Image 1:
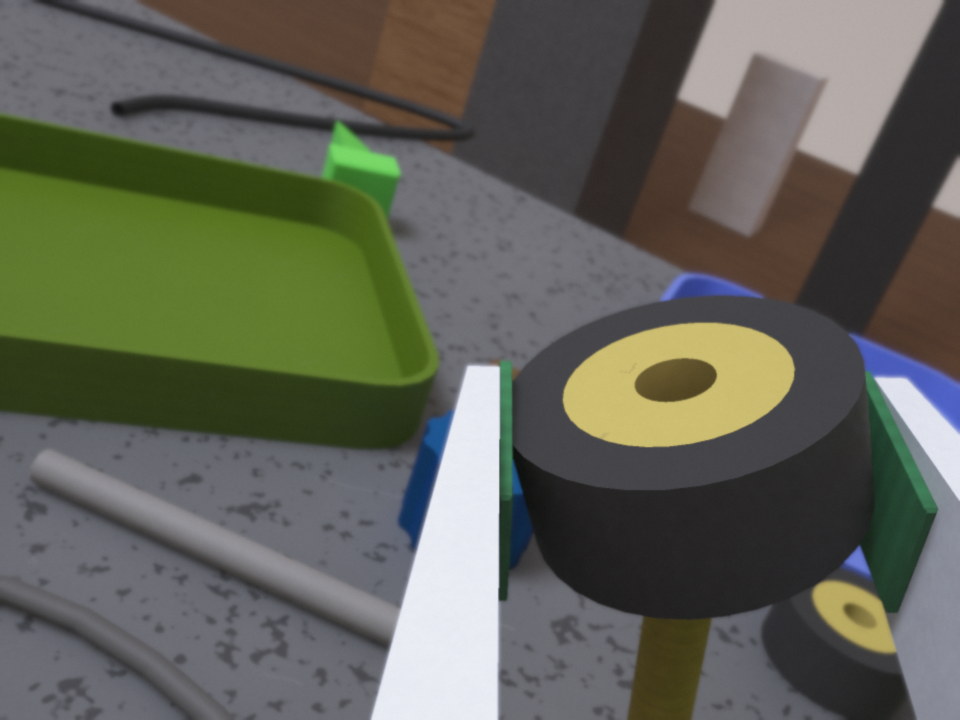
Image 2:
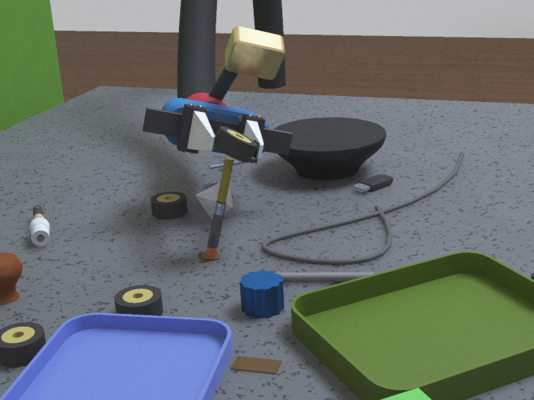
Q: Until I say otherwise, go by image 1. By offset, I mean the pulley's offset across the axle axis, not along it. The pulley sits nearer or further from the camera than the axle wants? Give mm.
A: Nearer, 2.1 mm.

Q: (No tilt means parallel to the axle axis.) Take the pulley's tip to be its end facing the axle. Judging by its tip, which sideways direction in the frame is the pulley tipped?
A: Right
